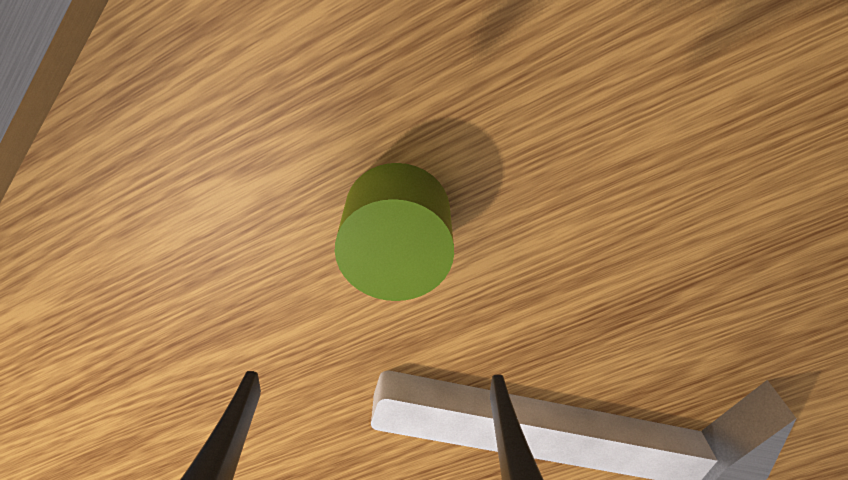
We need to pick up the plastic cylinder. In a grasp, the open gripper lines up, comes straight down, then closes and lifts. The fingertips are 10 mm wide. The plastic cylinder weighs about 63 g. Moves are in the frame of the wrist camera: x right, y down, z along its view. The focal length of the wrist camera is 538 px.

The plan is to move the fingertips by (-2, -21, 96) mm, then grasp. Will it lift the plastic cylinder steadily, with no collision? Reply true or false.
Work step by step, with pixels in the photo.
Open fingertips: (317, 282) and (460, 285)
Their height above the table: 21 mm
Way in: clear.
The fingers overlap it by 16 mm from their tips.
They meet a corner or a slope.
That's too steep for friction to hold.
Answer: false

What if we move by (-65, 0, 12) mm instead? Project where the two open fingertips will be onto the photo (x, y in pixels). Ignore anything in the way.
(58, 371) and (274, 374)

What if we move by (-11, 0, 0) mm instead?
(219, 382) and (451, 385)
